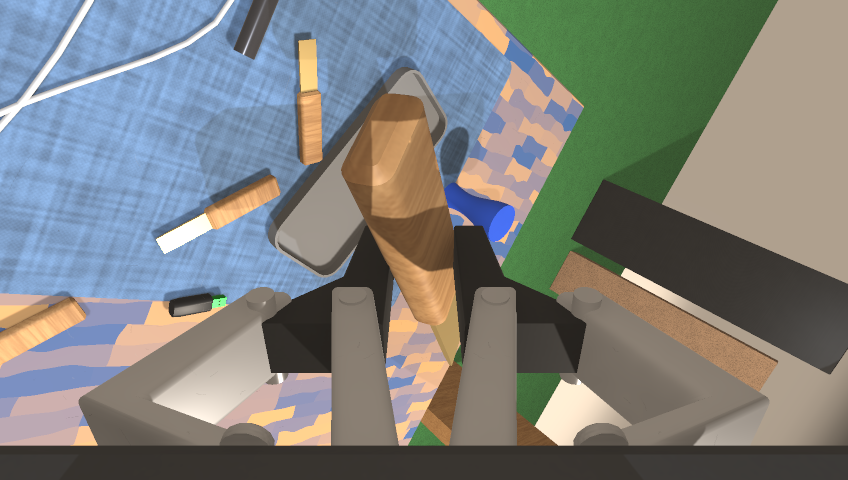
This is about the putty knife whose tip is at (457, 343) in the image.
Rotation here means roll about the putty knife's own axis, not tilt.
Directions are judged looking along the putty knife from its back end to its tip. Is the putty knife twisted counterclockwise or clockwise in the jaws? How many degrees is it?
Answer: 19° clockwise
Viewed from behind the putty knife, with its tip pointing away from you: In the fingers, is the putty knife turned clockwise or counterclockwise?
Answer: clockwise
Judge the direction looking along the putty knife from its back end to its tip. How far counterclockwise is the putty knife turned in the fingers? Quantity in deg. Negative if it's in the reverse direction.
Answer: -19
